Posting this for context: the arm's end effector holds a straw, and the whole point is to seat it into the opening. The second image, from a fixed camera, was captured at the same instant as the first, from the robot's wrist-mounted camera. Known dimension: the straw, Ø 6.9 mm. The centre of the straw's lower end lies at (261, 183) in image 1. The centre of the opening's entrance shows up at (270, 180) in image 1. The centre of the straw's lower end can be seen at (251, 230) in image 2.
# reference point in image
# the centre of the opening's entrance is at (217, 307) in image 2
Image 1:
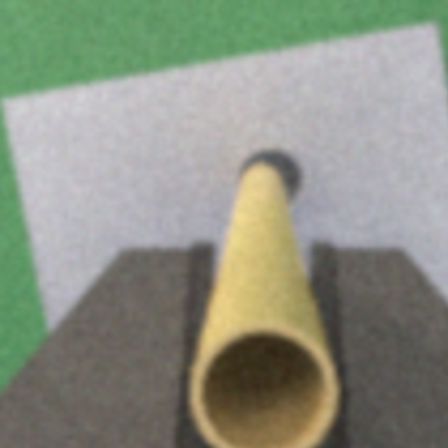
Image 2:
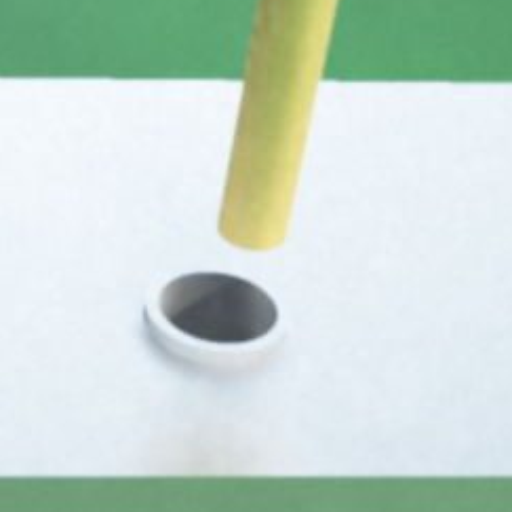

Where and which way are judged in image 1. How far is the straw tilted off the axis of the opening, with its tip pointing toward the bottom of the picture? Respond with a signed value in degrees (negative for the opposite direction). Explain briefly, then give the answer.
Tip at (261, 183)
50 mm back along its center line: (261, 210)
If it were straight, that would be at (263, 220)
The difference has a component of 10.3 px toward the top of the picture
At about 7.44 px/mm, that's 10.3 / 7.44 = 1.4 mm
Its rear end leans asin(1.4 / 50) = 2° that way, so its tip points toward the bottom of the picture
Final answer: 2

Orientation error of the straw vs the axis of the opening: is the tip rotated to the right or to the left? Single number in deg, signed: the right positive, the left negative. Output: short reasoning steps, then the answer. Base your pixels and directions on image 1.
Tip at (261, 183)
50 mm back along its center line: (261, 210)
If it were straight, that would be at (263, 220)
The difference has a component of 2.1 px to the left
At about 7.49 px/mm, that's 2.1 / 7.49 = 0.3 mm
Its rear end leans asin(0.3 / 50) = 0° that way
Final answer: 0

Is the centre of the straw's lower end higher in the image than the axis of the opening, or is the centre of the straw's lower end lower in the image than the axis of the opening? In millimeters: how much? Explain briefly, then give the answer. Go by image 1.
Tip at (261, 183), opening at (270, 180)
Gap along the axis ≈ 9.9 mm
Pushed straight in, it lands at (260, 178)
Its miss has a component of 1.6 px toward the top of the picture
Scale that way ≈ 5.27 px/mm
Offset = 1.6 / 5.27 = 0.3 mm
Final answer: higher, 0.3 mm
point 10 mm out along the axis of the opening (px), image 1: (271, 185)
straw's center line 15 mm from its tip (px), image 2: (277, 101)
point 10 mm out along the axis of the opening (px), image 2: (232, 225)
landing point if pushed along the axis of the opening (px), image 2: (236, 310)
